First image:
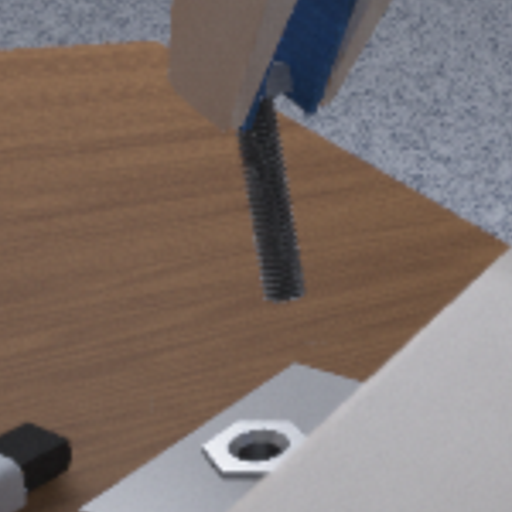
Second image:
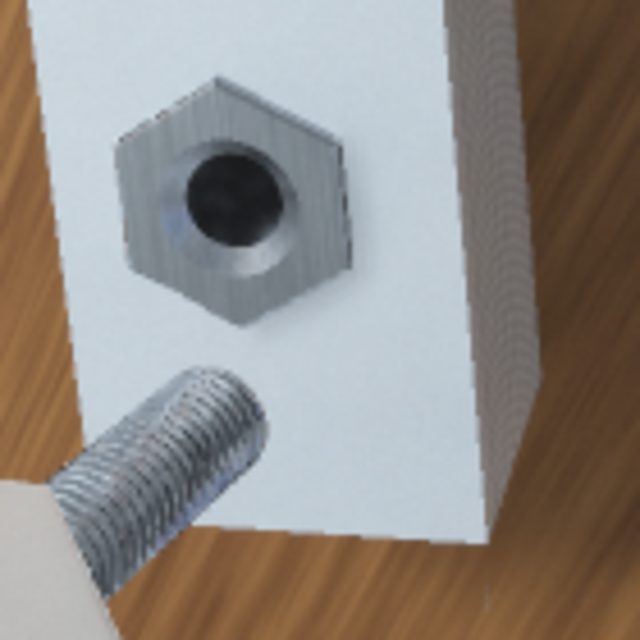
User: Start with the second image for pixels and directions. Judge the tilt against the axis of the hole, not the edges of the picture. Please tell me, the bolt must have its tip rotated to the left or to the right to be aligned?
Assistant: To the left.
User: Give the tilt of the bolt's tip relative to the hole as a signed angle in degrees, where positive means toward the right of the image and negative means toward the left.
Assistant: +11°
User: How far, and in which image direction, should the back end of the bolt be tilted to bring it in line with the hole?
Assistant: 11° to the right
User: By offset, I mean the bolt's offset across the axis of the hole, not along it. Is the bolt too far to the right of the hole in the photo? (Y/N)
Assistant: Y
